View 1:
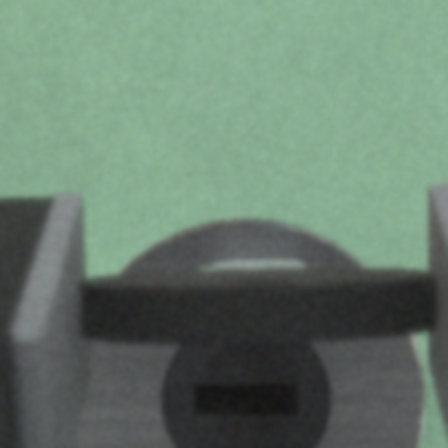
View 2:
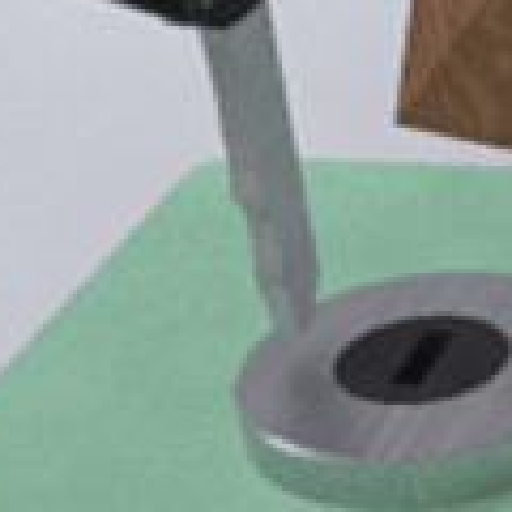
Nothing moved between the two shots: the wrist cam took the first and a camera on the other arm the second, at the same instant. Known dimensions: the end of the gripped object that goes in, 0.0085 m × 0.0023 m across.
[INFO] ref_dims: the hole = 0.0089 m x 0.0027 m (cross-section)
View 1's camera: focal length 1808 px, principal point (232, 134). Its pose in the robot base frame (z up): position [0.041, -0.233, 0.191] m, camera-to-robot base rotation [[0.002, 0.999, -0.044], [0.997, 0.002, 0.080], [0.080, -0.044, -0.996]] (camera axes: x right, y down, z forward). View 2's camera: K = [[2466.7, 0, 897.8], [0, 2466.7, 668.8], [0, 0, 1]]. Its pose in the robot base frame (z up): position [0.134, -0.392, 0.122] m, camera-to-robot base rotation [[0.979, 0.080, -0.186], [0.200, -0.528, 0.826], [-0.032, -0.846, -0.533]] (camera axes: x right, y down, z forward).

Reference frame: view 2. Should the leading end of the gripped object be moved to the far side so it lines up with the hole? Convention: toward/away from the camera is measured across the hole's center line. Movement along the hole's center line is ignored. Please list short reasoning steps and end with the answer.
Tip at (294, 327), hole at (422, 358)
Gap along the axis ≈ 2.3 mm
Pushed straight in, it lands at (299, 351)
Its miss has a component of 29.1 px to the far side
Scale that way ≈ 5.93 px/mm
Offset = 29.1 / 5.93 = 4.9 mm
Final answer: no

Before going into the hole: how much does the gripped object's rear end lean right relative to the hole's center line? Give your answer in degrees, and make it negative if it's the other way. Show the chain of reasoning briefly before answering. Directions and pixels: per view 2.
Tip at (294, 327)
20 mm back along its center line: (248, 96)
If it were straight, that would be at (242, 98)
The difference has a component of 6.3 px right
At about 13.3 px/mm, that's 6.3 / 13.3 = 0.5 mm
Its rear end leans asin(0.5 / 20) = 1° that way, so its tip points left
Final answer: 1
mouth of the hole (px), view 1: (246, 399)
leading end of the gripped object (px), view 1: (246, 273)
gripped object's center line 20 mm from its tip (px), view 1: (251, 286)
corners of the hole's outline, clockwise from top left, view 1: (193, 384), (298, 384), (298, 415), (193, 415)
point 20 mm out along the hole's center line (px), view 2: (379, 131)
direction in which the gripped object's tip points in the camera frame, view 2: [0.03, 0.81, 0.59]
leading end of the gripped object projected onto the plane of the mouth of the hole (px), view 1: (246, 272)

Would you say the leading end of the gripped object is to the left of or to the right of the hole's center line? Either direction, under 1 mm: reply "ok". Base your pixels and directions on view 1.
ok
